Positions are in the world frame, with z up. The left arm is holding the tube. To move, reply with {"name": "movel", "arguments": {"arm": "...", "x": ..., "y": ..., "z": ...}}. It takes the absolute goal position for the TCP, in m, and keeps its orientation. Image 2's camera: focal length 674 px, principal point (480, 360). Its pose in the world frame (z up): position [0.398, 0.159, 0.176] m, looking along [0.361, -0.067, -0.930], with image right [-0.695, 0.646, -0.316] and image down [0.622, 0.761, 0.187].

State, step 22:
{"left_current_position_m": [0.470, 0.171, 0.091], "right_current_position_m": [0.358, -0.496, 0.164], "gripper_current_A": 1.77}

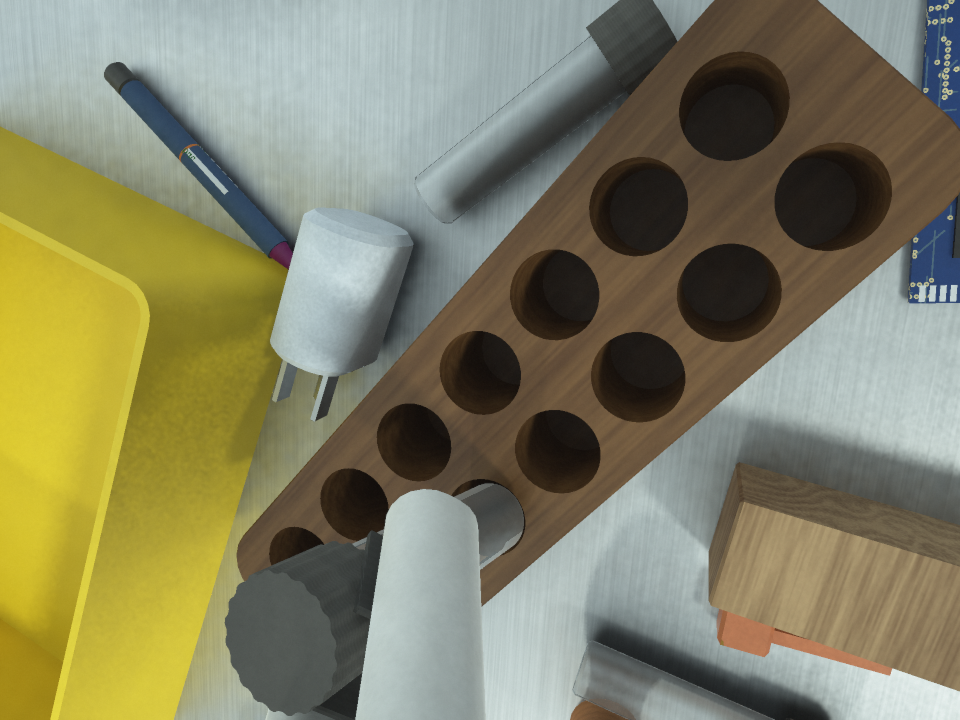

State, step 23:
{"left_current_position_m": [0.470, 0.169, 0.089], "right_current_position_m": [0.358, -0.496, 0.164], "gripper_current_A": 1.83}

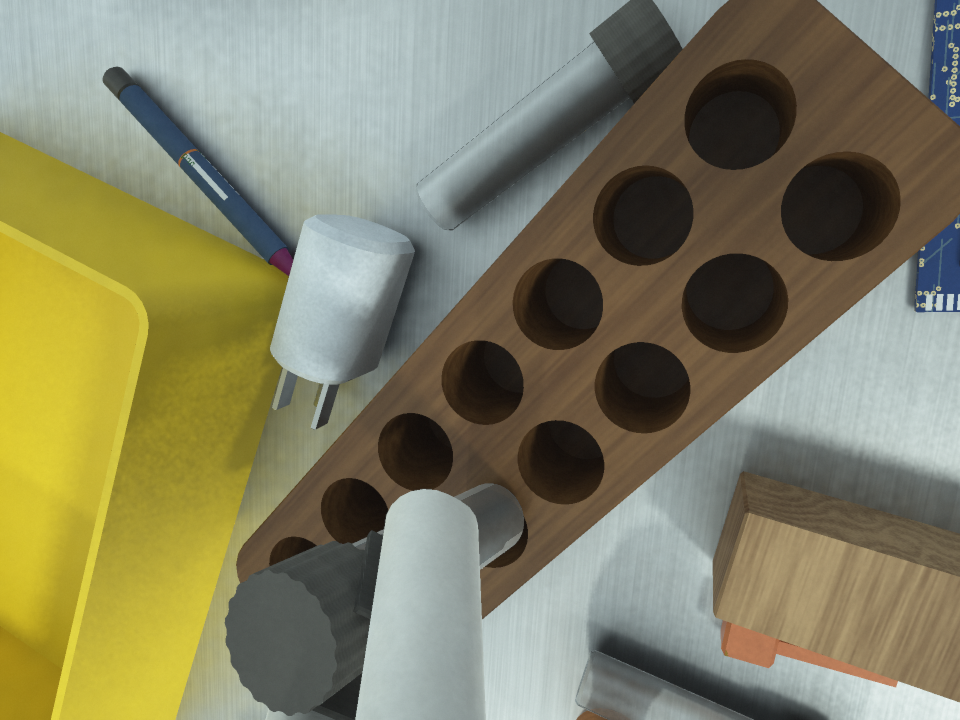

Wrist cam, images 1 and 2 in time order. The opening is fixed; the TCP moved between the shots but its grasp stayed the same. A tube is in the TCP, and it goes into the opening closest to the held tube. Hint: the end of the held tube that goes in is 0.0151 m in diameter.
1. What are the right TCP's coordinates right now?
[0.358, -0.496, 0.164]

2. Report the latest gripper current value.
1.83 A

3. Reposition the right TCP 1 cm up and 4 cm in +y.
{"name": "movel", "arguments": {"arm": "right", "x": 0.358, "y": -0.456, "z": 0.174}}
